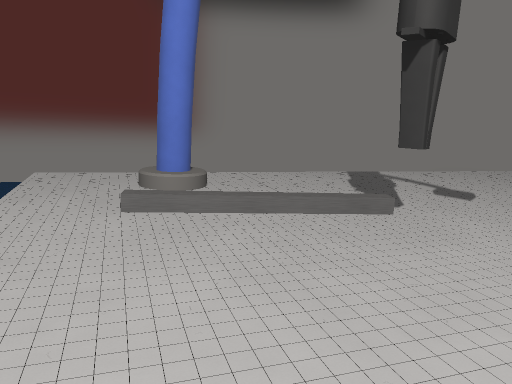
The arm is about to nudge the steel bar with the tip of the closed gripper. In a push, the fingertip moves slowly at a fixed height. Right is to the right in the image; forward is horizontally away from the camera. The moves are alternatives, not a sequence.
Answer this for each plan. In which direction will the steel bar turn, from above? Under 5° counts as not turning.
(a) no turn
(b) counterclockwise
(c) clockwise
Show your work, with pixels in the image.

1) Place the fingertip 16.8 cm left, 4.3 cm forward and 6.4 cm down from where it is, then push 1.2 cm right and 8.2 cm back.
Center of mass: [262, 202]
Path: [236, 196] to [245, 215]
Looking along the push, its line passes 2.4 cm right of the center of mass.
Pushing on the right turns it counterclockwise.
Answer: b

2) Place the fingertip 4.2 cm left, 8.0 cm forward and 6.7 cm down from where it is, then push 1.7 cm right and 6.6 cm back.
Center of mass: [262, 202]
Path: [345, 197] to [376, 211]
Looking along the push, its line passes 11.1 cm left of the center of mass.
Pushing on the left turns it clockwise.
Answer: c

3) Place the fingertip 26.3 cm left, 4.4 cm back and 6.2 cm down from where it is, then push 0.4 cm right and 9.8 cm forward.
Center of mass: [262, 202]
Path: [123, 210] to [155, 190]
Looking along the push, its line passes 12.0 cm left of the center of mass.
Pushing on the left turns it clockwise.
Answer: c

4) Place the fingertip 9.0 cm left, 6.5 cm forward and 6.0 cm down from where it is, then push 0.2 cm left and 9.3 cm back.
Center of mass: [262, 202]
Path: [306, 192] to [317, 211]
Looking along the push, its line passes 5.0 cm left of the center of mass.
Pushing on the left turns it clockwise.
Answer: c
